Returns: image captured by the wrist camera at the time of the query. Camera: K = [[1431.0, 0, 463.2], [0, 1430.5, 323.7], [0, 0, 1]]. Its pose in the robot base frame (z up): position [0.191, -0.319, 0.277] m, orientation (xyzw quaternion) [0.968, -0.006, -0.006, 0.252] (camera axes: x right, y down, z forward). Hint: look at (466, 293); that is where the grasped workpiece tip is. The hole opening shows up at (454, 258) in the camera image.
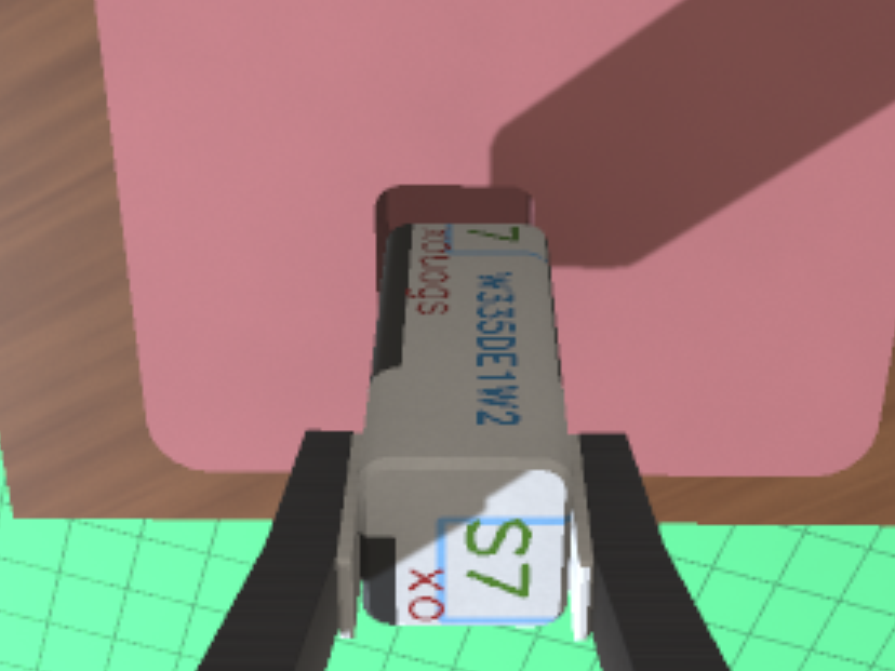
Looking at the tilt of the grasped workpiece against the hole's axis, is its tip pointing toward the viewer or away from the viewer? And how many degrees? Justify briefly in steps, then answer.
Tip at (466, 293)
50 mm back along its center line: (465, 505)
If it were straight, that would be at (464, 505)
The difference has a component of 0.0 px toward the viewer
At about 7.33 px/mm, that's 0.0 / 7.33 = 0.0 mm
Its rear end leans asin(0.0 / 50) = 0° that way
Answer: 0 degrees
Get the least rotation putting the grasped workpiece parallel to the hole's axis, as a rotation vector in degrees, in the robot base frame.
[0, 0, 0]
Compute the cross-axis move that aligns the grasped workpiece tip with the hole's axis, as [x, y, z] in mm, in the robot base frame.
[-1.8, 1.2, 0.0]
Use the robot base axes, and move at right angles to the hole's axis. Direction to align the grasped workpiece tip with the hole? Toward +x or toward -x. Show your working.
Move to the right ≈ -1.8 mm, along [1.00, -0.04, 0.00]
Move away from the viewer ≈ -1.1 mm, along [-0.04, -1.00, 0.00]
x: -1.8 × 1.0 + -1.1 × -0.04 = -1.8 mm
Answer: -x
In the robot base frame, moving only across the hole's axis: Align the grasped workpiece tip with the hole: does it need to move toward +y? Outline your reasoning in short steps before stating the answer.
Move to the right ≈ -1.8 mm, along [1.00, -0.04, 0.00]
Move away from the viewer ≈ -1.1 mm, along [-0.04, -1.00, 0.00]
y: -1.8 × -0.04 + -1.1 × -1.0 = 1.2 mm
Answer: yes
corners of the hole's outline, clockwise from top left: (374, 184), (536, 186), (531, 327), (377, 326)
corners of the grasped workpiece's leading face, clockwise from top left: (392, 226), (542, 227), (537, 356), (394, 355)
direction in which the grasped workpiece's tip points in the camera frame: [0.01, -0.49, 0.87]
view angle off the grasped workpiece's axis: 28 degrees
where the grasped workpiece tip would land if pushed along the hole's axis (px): (467, 265)
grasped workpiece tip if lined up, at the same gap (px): (454, 286)
